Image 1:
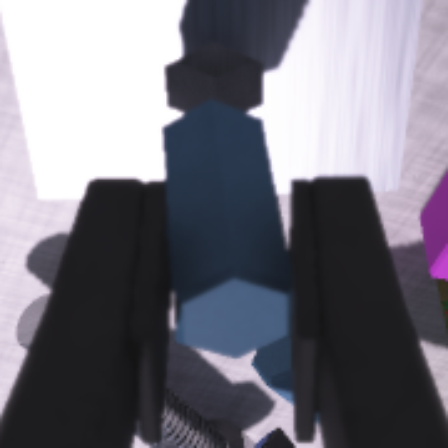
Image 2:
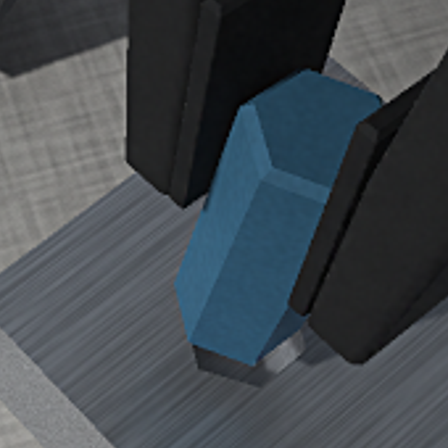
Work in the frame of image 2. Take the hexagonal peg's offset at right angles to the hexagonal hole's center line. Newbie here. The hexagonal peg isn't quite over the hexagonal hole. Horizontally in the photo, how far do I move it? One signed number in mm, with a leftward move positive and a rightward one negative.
-1.8 mm

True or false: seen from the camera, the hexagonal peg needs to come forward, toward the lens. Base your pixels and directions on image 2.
False

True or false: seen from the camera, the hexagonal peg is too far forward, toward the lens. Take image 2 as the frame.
True

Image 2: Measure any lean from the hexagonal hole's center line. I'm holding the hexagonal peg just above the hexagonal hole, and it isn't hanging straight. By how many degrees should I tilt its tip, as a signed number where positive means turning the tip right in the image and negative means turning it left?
7°

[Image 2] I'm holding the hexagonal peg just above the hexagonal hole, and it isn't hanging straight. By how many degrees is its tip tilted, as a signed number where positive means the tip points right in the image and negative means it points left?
-7°

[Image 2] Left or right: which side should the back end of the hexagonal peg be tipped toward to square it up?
Left
